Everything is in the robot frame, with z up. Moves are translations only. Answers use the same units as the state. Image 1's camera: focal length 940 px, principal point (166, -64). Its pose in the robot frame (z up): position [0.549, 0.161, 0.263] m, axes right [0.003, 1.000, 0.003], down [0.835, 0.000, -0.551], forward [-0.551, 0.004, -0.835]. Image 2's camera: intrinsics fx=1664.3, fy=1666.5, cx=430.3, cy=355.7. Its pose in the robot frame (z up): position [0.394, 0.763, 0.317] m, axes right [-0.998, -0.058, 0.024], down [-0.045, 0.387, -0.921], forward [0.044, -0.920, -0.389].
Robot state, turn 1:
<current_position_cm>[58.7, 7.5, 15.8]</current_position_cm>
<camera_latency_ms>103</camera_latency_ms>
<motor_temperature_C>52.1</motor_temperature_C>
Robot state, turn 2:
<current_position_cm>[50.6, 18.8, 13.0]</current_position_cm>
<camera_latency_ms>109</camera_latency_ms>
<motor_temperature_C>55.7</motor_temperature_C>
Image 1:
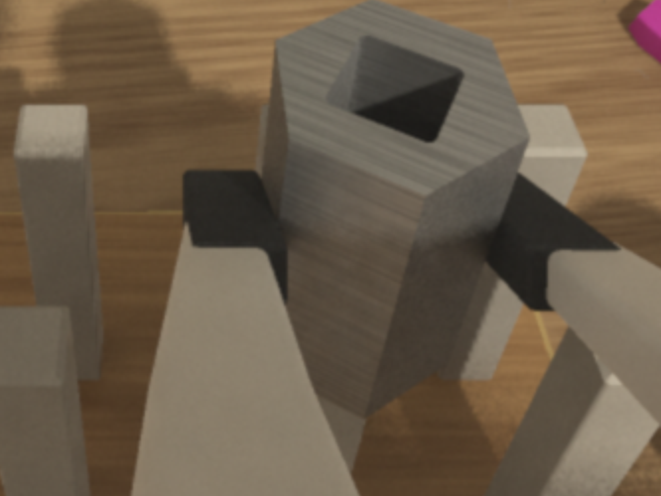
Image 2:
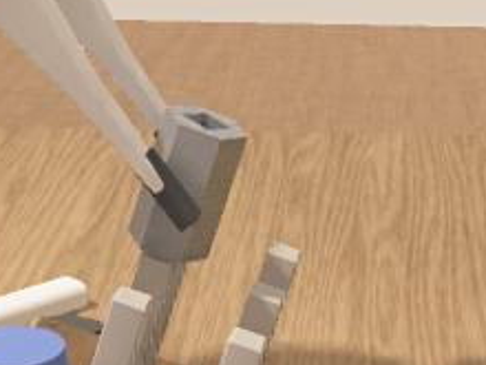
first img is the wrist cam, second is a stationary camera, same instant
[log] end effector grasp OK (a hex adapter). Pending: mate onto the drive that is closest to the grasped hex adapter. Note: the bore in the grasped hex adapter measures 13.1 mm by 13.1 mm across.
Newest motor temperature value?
55.7 C
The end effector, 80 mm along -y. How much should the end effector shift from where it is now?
[0.0, -8.0, 0.0]
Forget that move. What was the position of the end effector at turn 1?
[58.7, 7.5, 15.8]
